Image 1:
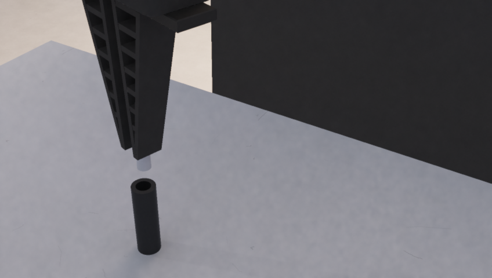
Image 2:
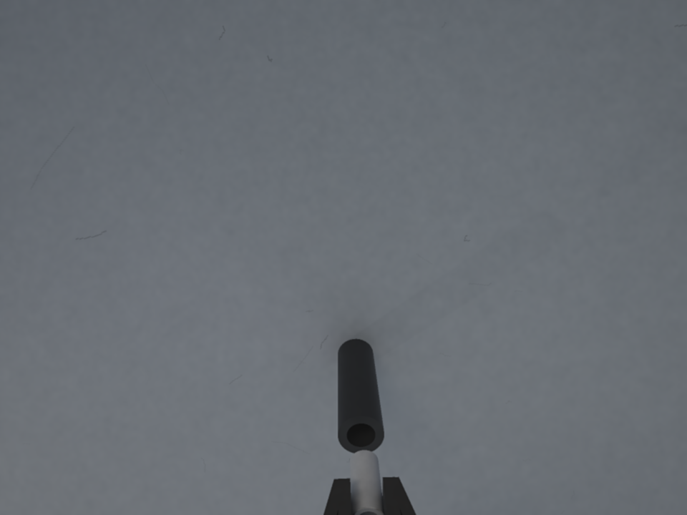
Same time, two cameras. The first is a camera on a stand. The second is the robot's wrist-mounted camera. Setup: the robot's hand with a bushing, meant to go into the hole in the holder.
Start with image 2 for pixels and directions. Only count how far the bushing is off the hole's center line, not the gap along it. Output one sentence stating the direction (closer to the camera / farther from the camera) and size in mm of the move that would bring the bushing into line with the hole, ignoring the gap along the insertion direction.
Move it 1.7 mm farther from the camera.
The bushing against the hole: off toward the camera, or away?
toward the camera
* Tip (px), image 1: (144,166)
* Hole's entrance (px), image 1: (143,185)
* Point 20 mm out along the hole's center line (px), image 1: (140,159)
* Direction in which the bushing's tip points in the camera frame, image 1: [-0.02, 0.82, 0.57]
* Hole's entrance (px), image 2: (361,435)
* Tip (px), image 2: (364,461)
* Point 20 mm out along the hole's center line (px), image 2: (364,482)
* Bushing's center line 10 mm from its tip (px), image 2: (365,488)
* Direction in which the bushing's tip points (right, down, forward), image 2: [-0.01, -0.34, 0.94]
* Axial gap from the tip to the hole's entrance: 13.8 mm
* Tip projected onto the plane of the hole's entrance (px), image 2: (361,430)
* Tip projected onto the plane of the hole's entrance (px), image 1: (145,184)
